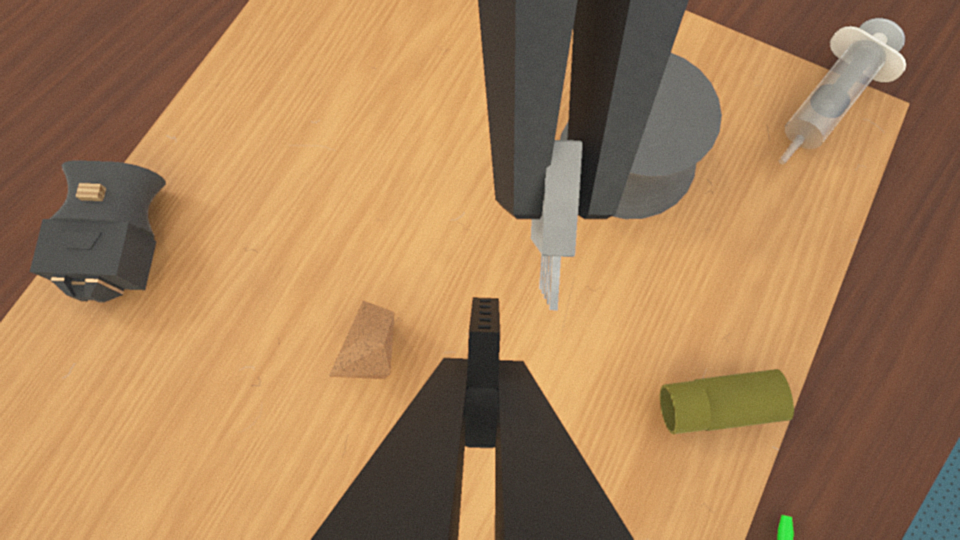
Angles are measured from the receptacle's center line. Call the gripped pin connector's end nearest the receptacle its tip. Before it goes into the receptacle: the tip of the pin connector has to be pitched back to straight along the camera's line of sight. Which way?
Away from the lens
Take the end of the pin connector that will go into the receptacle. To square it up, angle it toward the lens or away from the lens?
Away from the lens
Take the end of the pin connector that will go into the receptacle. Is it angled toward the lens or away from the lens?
Toward the lens
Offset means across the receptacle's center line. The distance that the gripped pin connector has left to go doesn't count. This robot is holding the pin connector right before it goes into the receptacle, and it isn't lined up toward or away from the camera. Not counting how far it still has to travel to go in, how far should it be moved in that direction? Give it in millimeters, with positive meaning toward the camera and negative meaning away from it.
-4 mm
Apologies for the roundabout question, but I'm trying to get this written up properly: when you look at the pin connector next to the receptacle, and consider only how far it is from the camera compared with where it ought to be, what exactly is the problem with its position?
It's too close to the camera
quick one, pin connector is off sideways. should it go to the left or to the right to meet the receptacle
to the left
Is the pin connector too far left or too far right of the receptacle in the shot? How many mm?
Right, 13 mm
